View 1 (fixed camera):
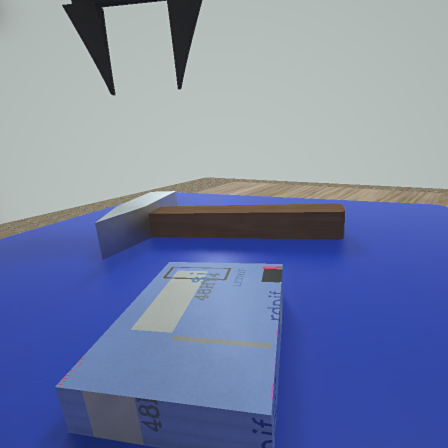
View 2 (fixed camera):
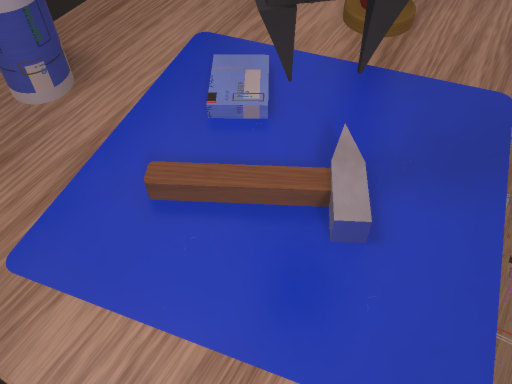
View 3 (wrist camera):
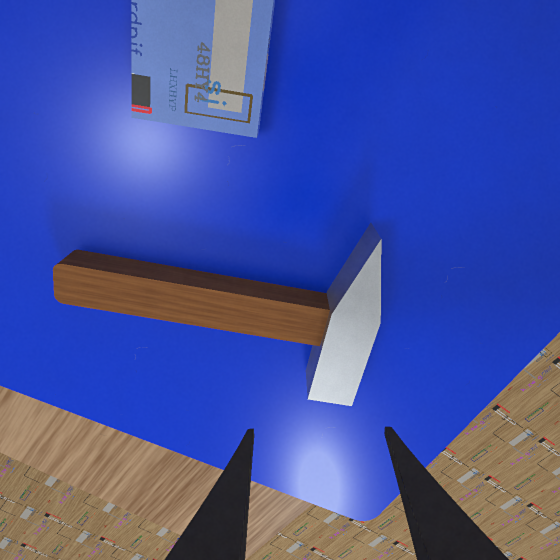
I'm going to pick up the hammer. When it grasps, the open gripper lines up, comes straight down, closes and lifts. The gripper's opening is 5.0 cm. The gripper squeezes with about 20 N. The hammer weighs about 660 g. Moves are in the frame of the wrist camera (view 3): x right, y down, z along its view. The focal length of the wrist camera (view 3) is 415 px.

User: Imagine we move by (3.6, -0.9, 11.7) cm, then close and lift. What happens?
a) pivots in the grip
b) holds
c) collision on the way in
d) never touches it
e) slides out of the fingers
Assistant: c

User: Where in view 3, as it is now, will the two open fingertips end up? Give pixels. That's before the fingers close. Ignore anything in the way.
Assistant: (318, 354) and (394, 352)

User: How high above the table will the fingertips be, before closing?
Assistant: 1.0 cm

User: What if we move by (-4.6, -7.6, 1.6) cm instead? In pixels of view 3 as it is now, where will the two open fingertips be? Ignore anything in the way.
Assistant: (148, 238) and (265, 234)

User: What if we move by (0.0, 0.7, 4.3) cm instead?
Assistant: (259, 415) and (362, 413)

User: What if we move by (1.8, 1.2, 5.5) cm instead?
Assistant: (295, 416) and (392, 415)
